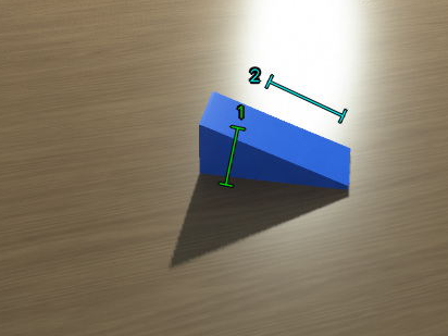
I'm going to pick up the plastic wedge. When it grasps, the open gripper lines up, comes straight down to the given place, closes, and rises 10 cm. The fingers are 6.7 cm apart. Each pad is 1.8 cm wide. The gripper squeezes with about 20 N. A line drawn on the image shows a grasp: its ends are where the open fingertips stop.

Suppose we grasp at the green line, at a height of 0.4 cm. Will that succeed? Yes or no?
Yes
